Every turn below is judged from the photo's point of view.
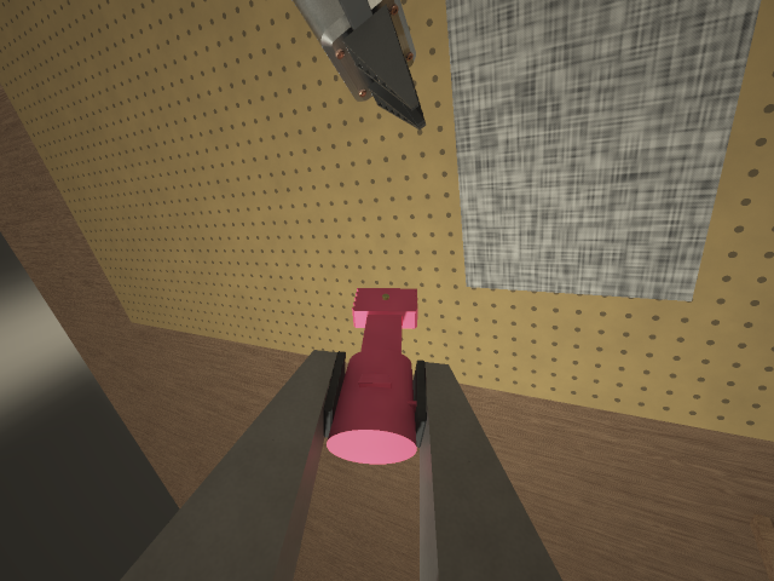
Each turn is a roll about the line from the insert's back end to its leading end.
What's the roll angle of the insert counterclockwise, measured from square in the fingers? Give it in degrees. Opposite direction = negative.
7
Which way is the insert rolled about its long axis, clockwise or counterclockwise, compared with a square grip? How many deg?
7° counterclockwise
